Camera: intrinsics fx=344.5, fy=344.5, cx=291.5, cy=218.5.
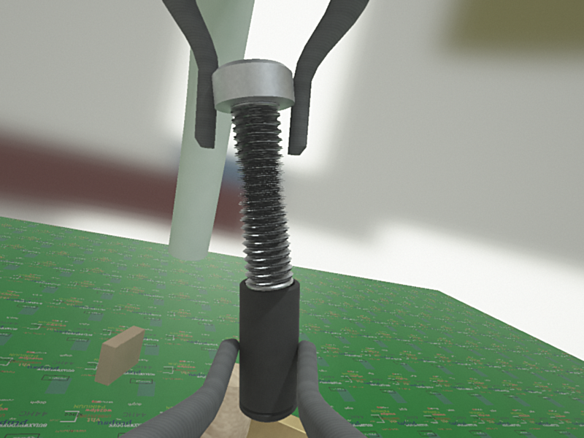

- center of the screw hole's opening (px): (269, 282)
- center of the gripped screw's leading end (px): (269, 283)
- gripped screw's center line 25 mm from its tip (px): (261, 182)
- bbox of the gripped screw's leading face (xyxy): [246, 277, 293, 291]
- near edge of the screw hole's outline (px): (269, 289)
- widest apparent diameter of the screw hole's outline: 51 px
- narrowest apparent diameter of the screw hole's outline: 14 px
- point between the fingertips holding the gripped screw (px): (251, 151)
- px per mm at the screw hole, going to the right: 3.8
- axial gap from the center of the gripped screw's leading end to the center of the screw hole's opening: 1.1 mm
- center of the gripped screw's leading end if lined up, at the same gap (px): (269, 278)
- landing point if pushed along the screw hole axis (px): (269, 288)
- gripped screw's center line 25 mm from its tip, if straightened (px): (271, 181)
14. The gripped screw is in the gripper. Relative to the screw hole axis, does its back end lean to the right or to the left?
left
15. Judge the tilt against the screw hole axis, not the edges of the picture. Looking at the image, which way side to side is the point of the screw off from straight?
Right
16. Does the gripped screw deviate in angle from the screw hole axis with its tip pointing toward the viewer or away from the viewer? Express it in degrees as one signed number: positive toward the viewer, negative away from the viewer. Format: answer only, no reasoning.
-1
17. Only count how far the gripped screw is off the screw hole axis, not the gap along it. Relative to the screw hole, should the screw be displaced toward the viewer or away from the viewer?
Away from the viewer
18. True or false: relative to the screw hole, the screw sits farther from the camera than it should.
False
